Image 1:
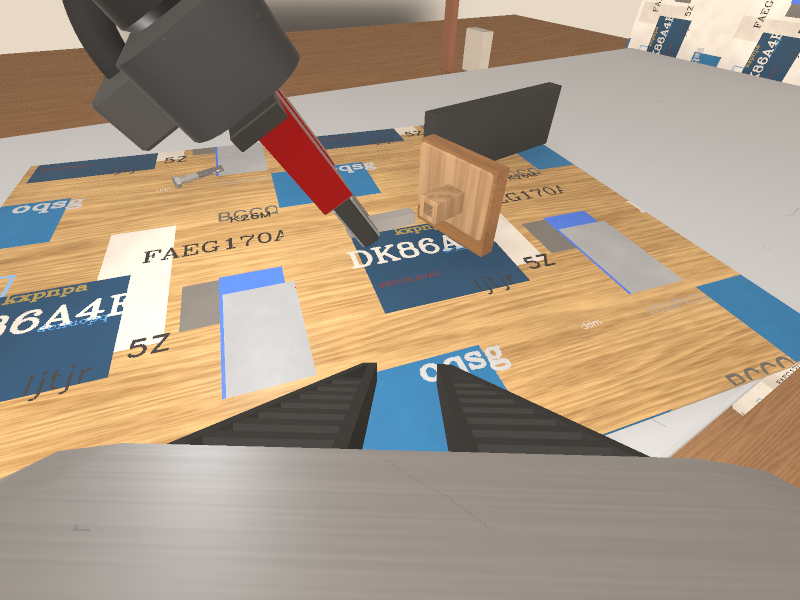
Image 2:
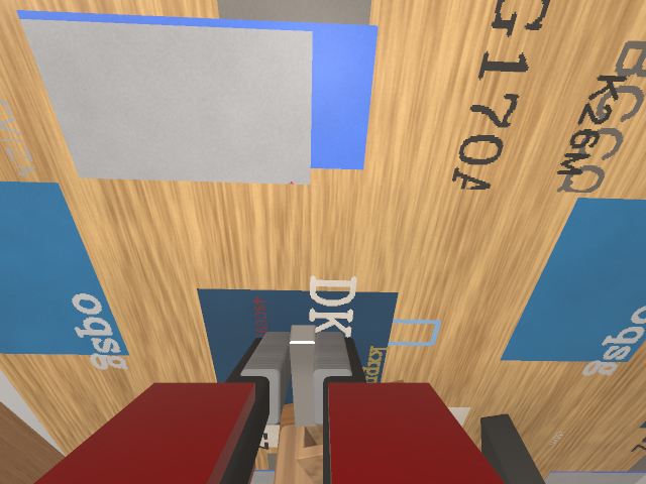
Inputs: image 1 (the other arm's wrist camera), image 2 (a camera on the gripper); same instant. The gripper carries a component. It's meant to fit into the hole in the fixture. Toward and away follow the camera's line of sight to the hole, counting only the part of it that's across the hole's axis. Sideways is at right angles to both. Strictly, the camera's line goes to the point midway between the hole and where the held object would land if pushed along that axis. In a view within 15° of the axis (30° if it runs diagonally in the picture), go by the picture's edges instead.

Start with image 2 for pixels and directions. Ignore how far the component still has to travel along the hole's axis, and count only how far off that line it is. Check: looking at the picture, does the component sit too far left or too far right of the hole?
Too far right

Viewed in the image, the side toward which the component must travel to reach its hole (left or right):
Left

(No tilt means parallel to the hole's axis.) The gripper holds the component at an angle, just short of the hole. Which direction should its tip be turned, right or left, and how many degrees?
Right, 17 degrees
